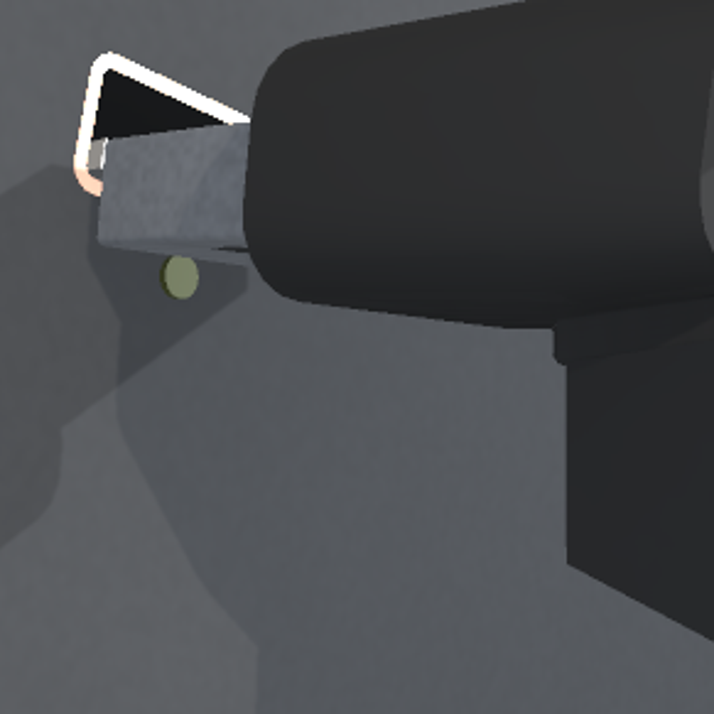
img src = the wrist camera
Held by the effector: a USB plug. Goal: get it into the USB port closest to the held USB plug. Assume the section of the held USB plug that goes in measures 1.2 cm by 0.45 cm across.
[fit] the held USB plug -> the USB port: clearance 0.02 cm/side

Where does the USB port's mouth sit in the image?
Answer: [196, 165]
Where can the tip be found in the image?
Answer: [202, 209]
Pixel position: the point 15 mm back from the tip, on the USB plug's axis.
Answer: [469, 189]
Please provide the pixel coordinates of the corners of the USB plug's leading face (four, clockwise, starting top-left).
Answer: [102, 138], [303, 176], [293, 273], [93, 245]
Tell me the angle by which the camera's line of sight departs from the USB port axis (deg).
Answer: 43.3
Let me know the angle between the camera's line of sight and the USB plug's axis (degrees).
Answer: 41.6
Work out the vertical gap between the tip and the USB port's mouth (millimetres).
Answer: 1
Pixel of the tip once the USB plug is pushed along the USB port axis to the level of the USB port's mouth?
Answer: [181, 212]
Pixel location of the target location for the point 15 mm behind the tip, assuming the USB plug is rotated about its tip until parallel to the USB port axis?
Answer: [475, 160]
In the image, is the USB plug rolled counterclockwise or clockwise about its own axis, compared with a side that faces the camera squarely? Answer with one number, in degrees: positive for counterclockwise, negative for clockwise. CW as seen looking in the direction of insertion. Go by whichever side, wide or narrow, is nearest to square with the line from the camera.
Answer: -10.0
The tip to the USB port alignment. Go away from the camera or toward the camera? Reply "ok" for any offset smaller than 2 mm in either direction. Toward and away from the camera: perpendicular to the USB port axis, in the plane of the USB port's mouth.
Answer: ok
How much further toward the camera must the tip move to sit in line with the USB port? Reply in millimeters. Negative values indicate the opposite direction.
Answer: -1
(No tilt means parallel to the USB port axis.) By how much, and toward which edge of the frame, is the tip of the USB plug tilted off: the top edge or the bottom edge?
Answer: 3.8° toward the top edge
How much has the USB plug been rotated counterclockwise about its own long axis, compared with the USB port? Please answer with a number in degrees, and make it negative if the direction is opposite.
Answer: 10.5
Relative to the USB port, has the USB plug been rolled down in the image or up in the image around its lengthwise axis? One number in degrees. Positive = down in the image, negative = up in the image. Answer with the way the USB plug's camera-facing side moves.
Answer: 10.5
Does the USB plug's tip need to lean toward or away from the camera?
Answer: It needs to lean toward the camera.
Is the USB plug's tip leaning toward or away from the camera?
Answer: It's leaning away from the camera.
